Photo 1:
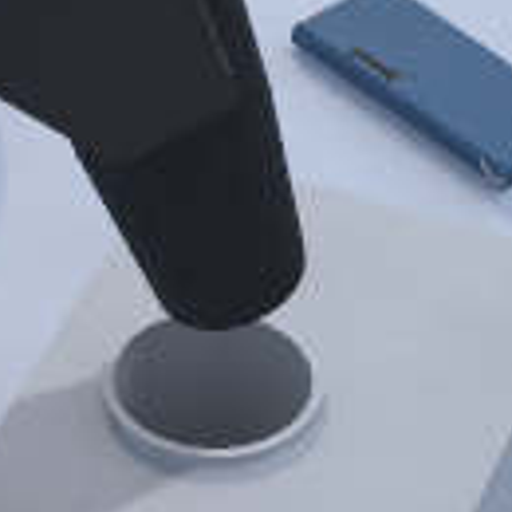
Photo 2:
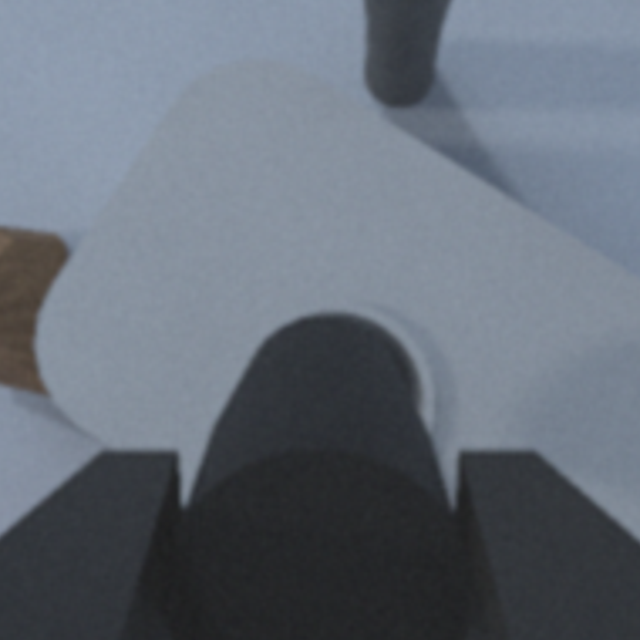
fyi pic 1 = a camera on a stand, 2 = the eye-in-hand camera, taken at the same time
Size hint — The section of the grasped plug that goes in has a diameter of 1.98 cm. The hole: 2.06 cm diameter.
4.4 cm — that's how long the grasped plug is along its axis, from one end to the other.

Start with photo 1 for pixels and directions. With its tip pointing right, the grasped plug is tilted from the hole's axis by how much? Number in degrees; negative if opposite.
16.1
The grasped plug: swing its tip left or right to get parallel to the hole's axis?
left
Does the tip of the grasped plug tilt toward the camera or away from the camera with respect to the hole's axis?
away
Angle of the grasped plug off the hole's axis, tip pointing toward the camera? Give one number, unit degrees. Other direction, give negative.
-5.9
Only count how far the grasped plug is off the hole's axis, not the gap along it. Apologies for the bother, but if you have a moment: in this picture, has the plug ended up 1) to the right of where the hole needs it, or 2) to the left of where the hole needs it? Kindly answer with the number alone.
1
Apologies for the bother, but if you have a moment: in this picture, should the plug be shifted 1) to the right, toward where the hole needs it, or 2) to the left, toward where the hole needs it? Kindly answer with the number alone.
2
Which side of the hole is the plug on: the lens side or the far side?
the far side
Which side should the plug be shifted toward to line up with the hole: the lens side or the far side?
the lens side
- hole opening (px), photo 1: (212, 379)
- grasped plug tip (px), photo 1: (230, 271)
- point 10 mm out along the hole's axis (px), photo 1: (215, 306)
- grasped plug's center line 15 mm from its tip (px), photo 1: (191, 168)
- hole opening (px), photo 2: (333, 402)
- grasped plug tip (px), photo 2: (321, 390)
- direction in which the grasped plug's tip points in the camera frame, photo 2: [0.00, -0.20, 0.98]
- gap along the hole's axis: 14 mm
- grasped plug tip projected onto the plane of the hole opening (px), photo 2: (326, 387)
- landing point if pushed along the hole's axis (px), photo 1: (226, 371)
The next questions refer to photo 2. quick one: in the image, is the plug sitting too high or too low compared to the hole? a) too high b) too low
a
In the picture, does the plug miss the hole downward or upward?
It misses upward in the picture.
